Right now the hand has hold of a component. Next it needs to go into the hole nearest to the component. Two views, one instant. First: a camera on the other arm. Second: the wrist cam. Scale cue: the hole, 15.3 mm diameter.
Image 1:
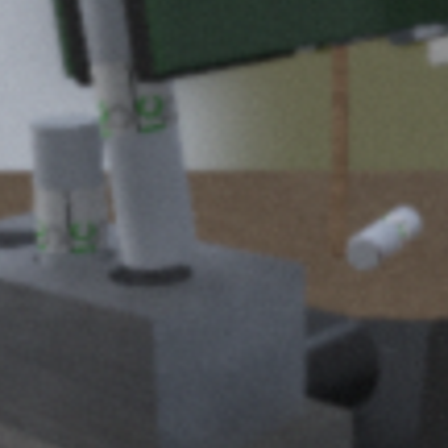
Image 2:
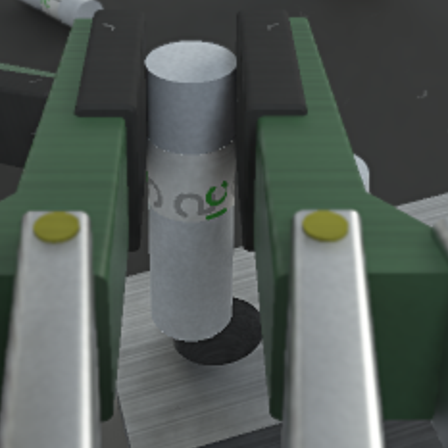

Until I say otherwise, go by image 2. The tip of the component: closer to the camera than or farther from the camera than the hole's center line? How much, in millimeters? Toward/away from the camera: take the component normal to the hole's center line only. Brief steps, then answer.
Image 2: leading end at (191, 316), hole at (217, 329)
Image 1: leading end at (161, 261), hole at (151, 273)
Let g be the gap along the axis, d the offset away from image 2's camera, and s the offset to the right in image 2
s ≈ -3.9 mm
In image 2 it looks 2.7 mm out along the axis: 0.72 g + 0.7 d + 0.01 s = 2.7
In image 1 it looks 2.1 mm out along the axis: 0.96 g - 0.17 d + 0.23 s = 2.1
Solving: g = 3.2 mm, d = 0.6 mm
Final answer: 0.6 mm farther

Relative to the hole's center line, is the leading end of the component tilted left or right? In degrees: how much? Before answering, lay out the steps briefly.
Leading end at (191, 316)
30 mm back along its center line: (191, 157)
If it were straight, that would be at (167, 165)
The difference has a component of 24.9 px right
At about 6.75 px/mm, that's 24.9 / 6.75 = 3.7 mm
Its tail end leans asin(3.7 / 30) = 7° that way, so its leading end points left
Final answer: 7° left

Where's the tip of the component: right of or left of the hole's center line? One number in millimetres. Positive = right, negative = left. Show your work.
Leading end at (191, 316), hole at (217, 329)
Gap along the axis ≈ 3.3 mm
Pushed straight in, it lands at (193, 330)
Its miss has a component of 23.9 px left
Scale that way ≈ 6.16 px/mm
Offset = 23.9 / 6.16 = 3.9 mm
Final answer: -3.9

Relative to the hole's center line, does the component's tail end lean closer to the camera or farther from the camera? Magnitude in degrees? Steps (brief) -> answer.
If it were straight, the component would be seen about 47° from end-on
It's seen about 49° from end-on
Its tail end leans 49 - 47 = 2° farther from the camera, so its leading end points closer to the camera
Final answer: 2° farther
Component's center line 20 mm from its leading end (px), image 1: (143, 146)
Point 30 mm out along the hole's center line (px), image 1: (143, 103)
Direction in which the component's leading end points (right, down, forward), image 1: [0.15, 0.95, 0.27]
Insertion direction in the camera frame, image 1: [0.03, 0.94, 0.34]
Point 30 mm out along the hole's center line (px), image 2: (196, 181)
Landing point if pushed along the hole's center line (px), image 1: (162, 279)
